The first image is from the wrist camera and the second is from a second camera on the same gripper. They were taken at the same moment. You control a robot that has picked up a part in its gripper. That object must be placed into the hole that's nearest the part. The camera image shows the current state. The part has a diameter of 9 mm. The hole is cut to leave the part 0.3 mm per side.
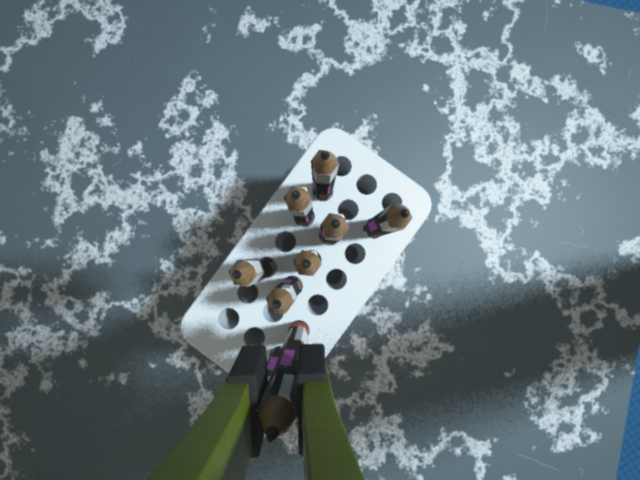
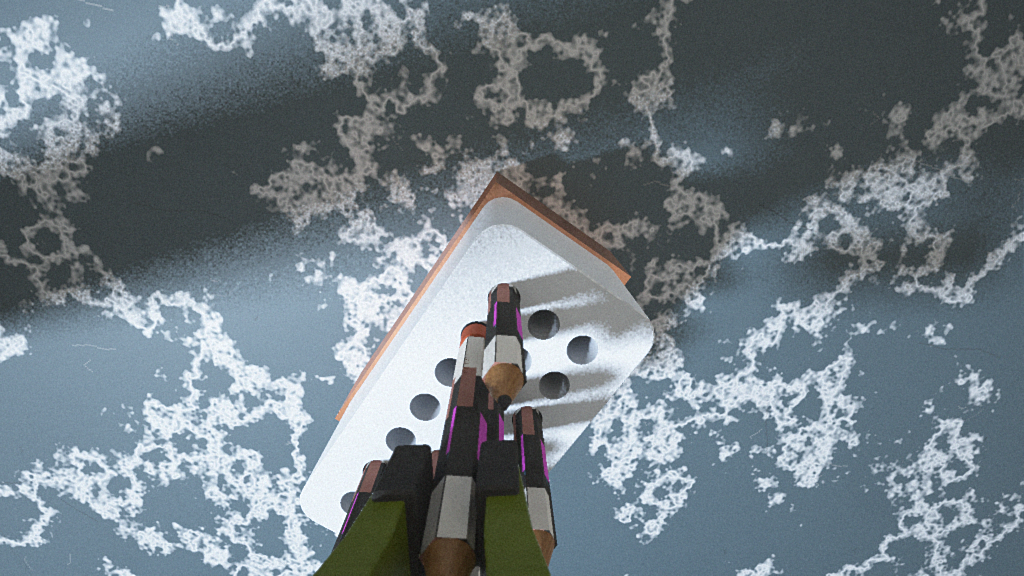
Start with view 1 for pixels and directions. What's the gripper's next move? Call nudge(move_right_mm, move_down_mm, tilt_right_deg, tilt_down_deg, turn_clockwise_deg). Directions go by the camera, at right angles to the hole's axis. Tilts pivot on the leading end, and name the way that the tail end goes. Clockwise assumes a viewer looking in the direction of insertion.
nudge(0.0, 0.0, 0, 0, 0)
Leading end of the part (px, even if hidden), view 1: (299, 330)
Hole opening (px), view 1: (298, 330)
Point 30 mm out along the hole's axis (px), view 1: (294, 347)
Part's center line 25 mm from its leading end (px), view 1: (295, 344)
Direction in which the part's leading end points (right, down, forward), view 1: [0.00, 0.04, 1.00]
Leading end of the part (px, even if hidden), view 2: (476, 336)
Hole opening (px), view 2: (476, 336)
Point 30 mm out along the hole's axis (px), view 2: (471, 382)
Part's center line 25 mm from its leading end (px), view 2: (472, 373)
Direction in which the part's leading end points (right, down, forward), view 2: [-0.02, -0.29, 0.96]
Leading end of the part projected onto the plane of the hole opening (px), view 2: (476, 336)
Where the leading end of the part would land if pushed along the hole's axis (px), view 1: (299, 330)
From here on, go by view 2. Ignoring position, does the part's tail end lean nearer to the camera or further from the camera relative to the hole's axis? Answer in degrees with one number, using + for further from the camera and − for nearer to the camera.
0.0
